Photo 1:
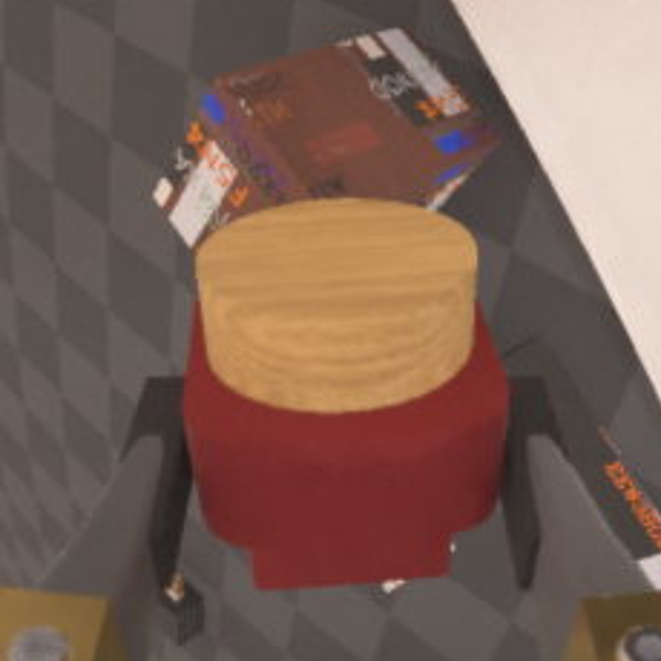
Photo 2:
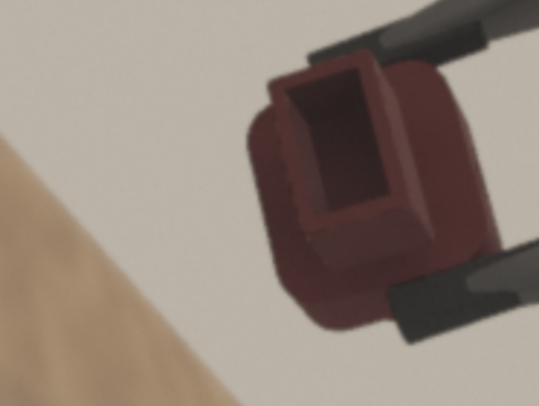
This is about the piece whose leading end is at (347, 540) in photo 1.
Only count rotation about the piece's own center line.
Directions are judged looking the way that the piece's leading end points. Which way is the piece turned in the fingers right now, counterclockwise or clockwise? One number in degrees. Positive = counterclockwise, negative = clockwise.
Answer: 4
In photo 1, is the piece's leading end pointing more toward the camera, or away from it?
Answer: away
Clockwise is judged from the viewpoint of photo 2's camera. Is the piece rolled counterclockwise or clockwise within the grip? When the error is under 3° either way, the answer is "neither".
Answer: clockwise
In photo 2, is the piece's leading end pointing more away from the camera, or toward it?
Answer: toward
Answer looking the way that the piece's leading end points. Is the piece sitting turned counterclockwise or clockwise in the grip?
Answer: counterclockwise
